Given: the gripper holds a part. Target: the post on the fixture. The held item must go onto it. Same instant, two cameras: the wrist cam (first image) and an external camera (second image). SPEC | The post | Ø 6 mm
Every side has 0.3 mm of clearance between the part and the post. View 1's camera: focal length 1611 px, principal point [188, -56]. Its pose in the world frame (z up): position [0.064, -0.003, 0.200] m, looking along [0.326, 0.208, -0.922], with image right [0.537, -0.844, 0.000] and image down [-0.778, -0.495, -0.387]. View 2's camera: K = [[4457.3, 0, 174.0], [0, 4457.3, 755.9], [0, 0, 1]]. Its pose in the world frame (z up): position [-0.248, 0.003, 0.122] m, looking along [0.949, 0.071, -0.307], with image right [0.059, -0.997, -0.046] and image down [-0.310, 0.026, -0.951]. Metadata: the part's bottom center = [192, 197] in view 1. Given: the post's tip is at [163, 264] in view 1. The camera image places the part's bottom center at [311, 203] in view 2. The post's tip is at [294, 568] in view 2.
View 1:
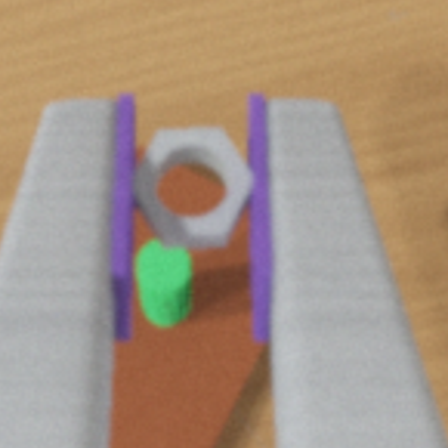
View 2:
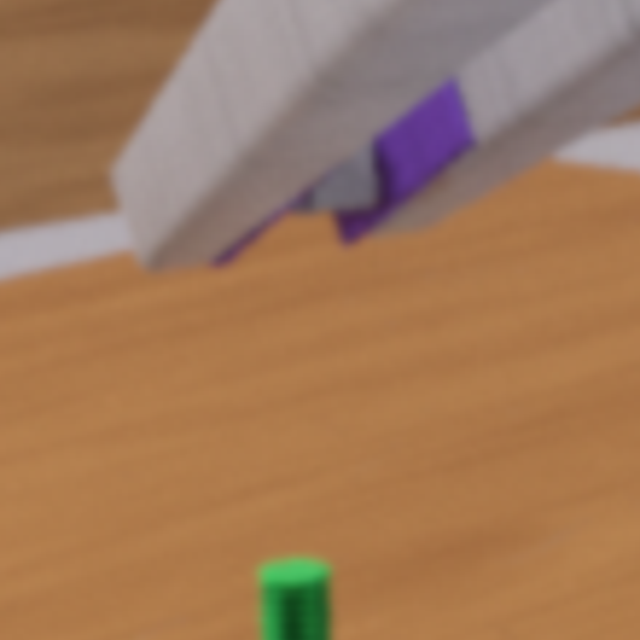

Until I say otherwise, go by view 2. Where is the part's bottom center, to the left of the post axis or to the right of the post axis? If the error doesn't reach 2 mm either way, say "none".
right
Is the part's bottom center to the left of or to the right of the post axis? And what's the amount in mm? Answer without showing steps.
right, 2 mm
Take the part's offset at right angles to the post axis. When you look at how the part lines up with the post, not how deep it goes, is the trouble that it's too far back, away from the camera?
Yes
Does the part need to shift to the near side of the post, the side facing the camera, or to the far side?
near
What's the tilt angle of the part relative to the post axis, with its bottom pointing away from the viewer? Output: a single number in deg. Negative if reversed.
-1
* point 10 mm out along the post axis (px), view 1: [162, 244]
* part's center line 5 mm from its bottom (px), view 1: [192, 181]
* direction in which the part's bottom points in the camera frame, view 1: [0.00, 0.41, 0.91]
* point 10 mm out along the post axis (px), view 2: [289, 445]
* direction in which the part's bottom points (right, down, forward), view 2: [0.06, 0.96, 0.28]
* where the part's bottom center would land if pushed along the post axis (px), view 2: [324, 561]
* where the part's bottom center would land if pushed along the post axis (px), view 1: [191, 262]
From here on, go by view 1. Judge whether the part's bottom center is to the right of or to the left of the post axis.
right
